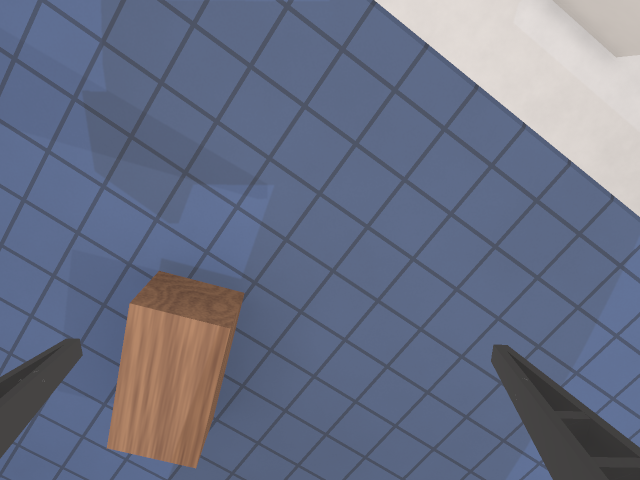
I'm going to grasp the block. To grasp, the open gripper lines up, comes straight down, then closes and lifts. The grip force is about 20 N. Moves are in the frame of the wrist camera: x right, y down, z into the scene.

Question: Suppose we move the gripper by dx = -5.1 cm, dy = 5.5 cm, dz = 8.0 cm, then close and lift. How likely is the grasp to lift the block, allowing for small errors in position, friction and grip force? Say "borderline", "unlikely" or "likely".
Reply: borderline
